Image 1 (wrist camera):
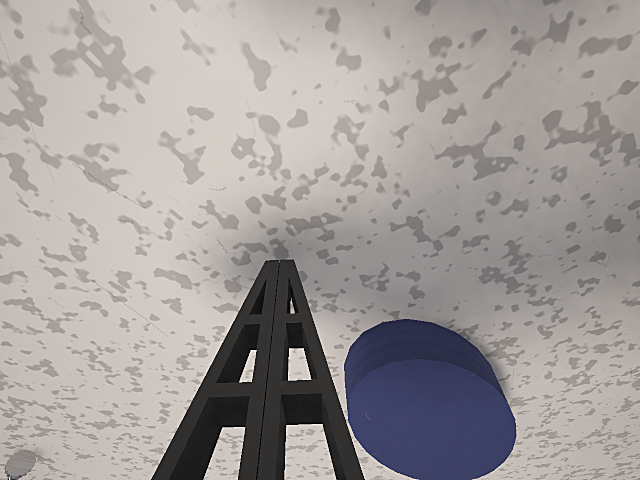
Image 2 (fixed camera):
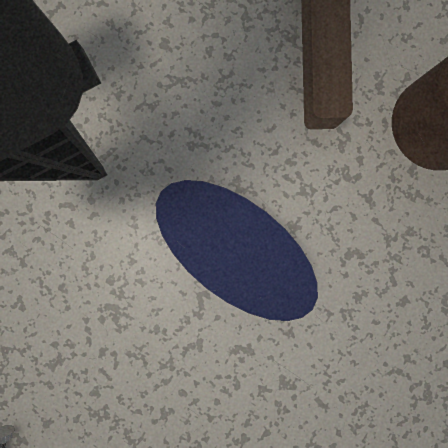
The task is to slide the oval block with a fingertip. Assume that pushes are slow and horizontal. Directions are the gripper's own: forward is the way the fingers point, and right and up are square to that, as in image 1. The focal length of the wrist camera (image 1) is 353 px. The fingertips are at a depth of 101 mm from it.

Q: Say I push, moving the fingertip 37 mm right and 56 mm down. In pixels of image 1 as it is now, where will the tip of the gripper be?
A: (388, 371)

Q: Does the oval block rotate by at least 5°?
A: No

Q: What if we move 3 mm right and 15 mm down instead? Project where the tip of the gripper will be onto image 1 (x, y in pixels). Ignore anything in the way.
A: (295, 303)
